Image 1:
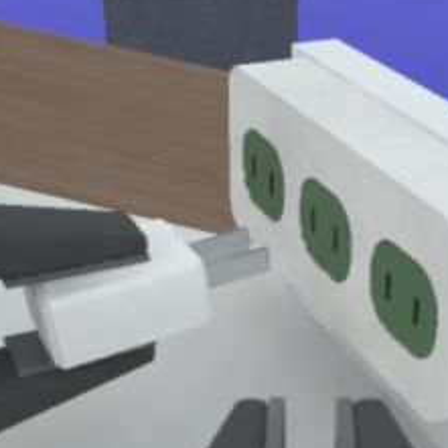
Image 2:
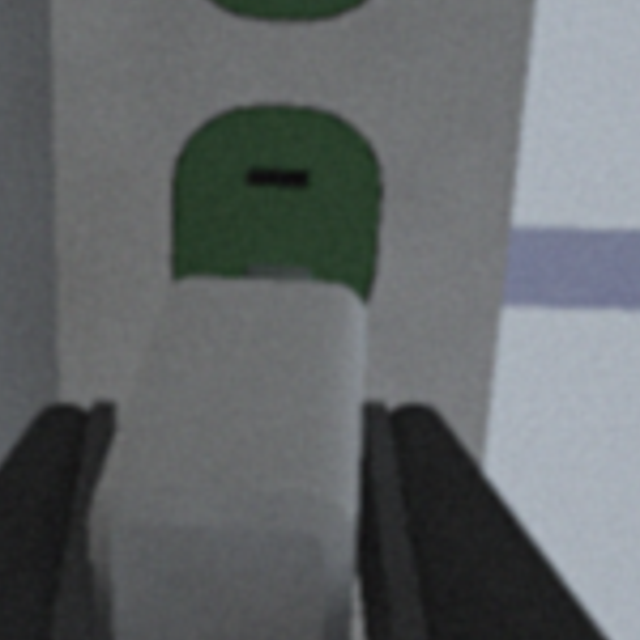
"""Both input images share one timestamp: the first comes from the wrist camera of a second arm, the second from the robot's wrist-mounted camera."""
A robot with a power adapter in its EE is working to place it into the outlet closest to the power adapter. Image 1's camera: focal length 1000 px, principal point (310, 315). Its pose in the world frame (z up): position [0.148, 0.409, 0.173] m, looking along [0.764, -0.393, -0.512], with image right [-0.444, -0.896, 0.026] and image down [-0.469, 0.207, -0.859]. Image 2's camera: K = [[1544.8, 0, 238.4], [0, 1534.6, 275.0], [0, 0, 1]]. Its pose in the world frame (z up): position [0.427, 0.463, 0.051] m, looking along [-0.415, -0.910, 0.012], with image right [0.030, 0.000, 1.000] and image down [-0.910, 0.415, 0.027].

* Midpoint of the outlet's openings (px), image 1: (324, 229)
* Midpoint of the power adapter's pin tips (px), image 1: (258, 248)
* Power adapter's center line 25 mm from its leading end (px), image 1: (165, 275)
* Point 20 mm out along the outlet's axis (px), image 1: (254, 243)
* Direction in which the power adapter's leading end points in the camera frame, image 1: [0.89, -0.29, 0.34]
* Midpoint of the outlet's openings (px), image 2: (275, 228)
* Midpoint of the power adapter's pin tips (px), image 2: (278, 325)
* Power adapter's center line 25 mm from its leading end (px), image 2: (257, 447)
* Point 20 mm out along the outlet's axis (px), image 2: (279, 302)
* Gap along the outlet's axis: 20.0 mm
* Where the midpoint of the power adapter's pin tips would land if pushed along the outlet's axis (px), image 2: (274, 250)
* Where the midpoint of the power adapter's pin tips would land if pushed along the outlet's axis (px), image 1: (328, 234)
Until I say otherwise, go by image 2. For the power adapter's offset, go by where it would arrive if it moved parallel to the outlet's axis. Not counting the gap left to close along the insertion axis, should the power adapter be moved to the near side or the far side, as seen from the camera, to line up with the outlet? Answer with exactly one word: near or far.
near
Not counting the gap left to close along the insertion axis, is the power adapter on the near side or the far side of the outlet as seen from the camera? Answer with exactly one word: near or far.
far
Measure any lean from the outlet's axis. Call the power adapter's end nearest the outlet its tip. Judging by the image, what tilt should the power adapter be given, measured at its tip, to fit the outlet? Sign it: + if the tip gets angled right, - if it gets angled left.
-6°
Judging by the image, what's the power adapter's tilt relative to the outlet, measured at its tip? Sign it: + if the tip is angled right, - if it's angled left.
6°
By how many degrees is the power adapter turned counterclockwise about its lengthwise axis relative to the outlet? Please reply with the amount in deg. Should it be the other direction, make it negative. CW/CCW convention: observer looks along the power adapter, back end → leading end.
2
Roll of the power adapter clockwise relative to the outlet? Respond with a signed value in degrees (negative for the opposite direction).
-2
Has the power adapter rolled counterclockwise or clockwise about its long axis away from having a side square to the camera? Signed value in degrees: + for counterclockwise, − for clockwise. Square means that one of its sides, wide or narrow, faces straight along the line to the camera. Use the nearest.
8
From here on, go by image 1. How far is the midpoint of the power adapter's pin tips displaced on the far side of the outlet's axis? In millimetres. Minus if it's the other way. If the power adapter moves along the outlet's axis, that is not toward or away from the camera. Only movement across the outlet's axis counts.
-2.3
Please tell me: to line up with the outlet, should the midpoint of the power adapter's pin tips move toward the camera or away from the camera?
Away
